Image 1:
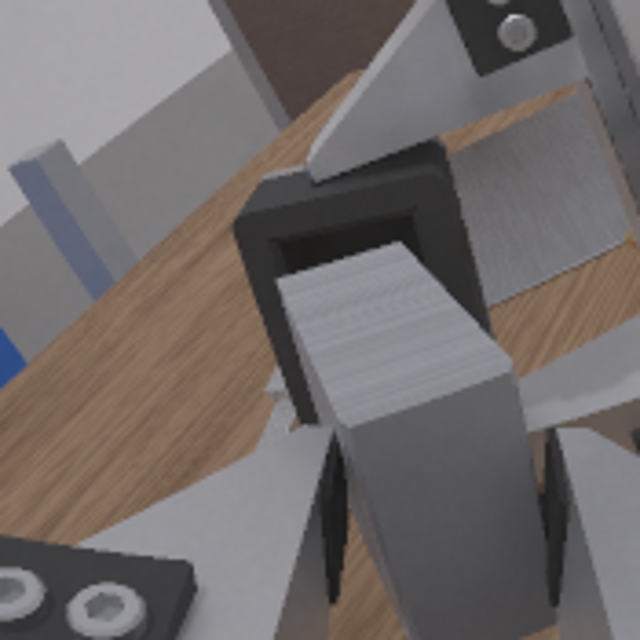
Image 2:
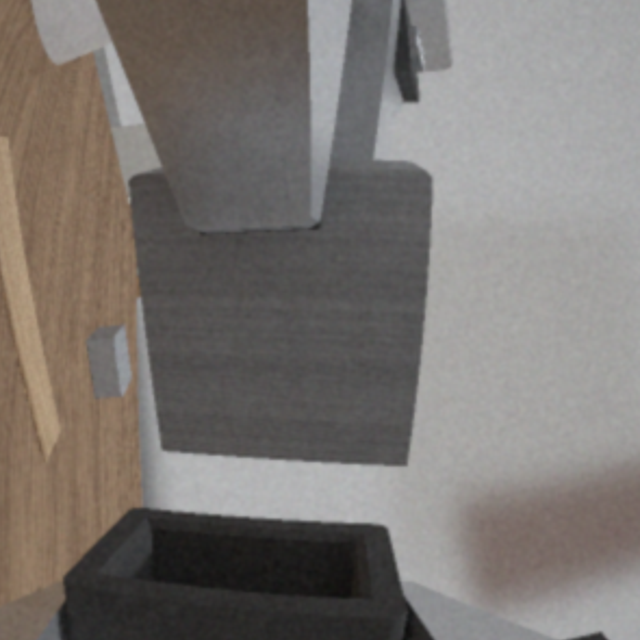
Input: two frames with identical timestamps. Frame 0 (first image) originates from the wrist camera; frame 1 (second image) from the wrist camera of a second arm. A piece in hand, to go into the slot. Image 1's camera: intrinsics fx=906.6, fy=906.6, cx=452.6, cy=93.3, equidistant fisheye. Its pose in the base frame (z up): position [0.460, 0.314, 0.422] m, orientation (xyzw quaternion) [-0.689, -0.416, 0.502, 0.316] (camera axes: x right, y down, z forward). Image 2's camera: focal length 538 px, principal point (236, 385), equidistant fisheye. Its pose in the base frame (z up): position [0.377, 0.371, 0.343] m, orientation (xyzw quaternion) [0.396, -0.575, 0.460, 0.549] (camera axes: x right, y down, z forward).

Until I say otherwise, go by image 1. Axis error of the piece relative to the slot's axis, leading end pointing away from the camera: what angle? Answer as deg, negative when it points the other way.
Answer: 7
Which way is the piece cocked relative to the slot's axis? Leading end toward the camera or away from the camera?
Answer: Away
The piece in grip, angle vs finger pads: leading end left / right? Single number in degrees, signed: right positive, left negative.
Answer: -19
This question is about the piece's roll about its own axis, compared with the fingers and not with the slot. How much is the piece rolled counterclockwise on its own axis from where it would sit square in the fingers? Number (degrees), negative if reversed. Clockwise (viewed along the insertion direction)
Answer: 13
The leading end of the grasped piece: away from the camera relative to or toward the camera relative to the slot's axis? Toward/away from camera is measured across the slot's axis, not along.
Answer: Toward
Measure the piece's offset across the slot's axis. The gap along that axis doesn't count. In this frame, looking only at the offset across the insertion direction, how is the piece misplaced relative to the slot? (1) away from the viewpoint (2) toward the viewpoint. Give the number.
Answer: 2
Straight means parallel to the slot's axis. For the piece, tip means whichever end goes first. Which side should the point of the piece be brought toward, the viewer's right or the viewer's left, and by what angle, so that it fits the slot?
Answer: The viewer's right, 18°
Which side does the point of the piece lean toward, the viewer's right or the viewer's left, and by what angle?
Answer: The viewer's left, 18°
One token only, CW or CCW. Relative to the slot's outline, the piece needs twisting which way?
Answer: CCW
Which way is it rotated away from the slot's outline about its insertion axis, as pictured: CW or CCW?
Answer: CW
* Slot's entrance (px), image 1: (377, 343)
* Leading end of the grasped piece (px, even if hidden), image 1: (369, 374)
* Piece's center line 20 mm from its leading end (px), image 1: (407, 438)
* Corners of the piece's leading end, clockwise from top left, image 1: (281, 280), (395, 246), (448, 454), (347, 489)
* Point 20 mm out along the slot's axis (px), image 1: (367, 403)
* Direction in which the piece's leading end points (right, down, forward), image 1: [-0.32, -0.14, 0.94]
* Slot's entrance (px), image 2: (242, 554)
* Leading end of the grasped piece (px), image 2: (288, 430)
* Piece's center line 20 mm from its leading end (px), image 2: (287, 318)
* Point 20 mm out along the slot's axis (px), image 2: (244, 453)
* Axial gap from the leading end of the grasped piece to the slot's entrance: 25.2 mm
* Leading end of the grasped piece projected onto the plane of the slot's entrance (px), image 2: (282, 565)
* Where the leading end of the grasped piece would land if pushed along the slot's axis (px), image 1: (381, 302)
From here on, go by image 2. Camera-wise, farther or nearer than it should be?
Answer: Nearer
